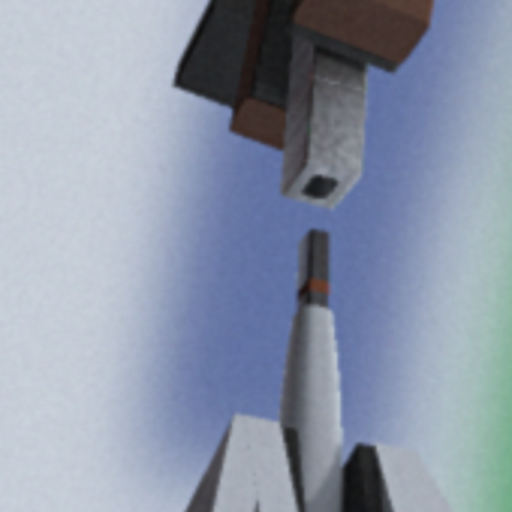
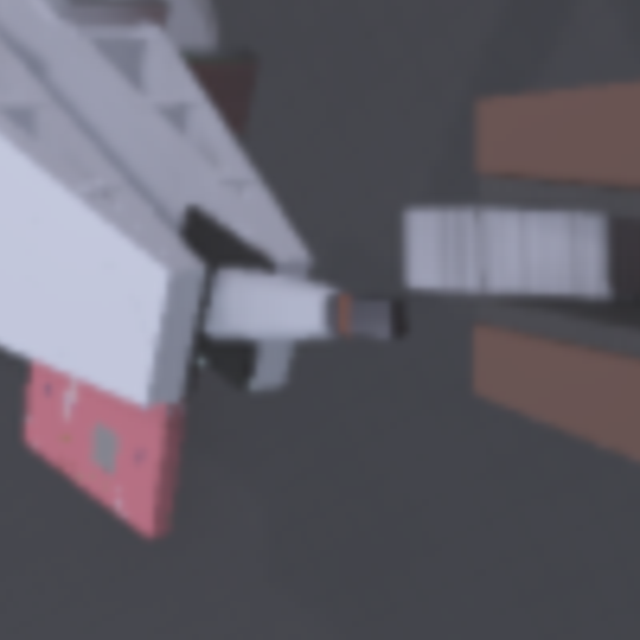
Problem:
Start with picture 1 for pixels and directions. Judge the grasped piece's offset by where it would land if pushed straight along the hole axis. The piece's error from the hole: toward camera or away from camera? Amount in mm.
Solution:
Away from camera, 7 mm.

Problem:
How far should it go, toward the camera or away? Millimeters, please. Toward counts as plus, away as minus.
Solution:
+7 mm

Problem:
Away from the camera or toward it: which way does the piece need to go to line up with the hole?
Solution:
toward

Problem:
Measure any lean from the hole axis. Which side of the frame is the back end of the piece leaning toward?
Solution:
Right

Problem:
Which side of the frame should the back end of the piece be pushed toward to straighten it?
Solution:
Left
